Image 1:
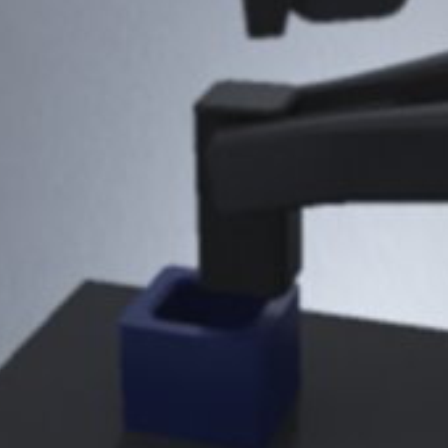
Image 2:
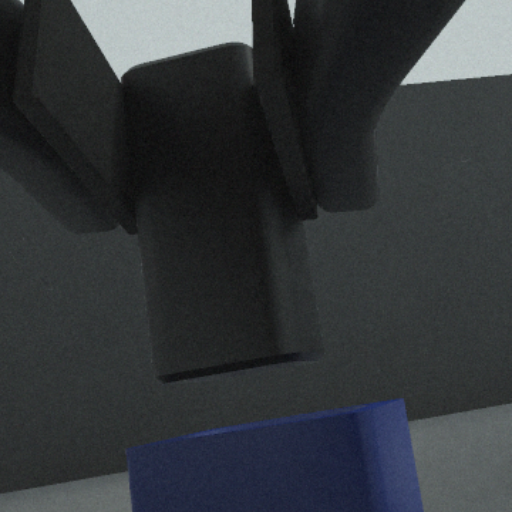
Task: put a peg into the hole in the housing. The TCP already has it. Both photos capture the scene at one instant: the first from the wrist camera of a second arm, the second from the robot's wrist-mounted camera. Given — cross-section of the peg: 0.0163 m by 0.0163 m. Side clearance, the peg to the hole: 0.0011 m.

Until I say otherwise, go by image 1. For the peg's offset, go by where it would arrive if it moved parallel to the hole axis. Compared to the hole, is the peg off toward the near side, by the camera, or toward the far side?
Toward the near side, 3 mm.
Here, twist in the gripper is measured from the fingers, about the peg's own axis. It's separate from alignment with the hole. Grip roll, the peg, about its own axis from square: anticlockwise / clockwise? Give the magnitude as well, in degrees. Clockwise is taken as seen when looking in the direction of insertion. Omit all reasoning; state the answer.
8° clockwise
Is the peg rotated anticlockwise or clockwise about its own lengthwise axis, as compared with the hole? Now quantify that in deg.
1° anticlockwise
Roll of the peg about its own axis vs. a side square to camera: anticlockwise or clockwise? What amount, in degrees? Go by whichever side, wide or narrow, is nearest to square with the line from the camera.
16° clockwise
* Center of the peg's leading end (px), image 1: (251,279)
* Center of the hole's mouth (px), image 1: (210,302)
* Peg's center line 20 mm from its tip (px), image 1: (249,175)
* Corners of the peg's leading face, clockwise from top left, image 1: (223,258), (301,268), (281,301), (200,291)
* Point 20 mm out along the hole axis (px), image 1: (207,200)
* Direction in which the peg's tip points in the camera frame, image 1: [0.07, 0.96, 0.27]
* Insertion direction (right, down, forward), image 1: [0.07, 0.96, 0.27]
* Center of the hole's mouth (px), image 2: (278,421)
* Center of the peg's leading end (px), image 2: (244,372)
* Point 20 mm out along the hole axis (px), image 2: (254,256)
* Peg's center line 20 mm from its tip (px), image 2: (220,198)
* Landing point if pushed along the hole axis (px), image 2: (251,427)
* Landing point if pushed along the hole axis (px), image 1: (251,309)
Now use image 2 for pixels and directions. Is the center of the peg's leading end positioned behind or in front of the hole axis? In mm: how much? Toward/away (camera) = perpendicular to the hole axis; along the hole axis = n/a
7 mm in front
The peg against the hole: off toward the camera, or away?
toward the camera
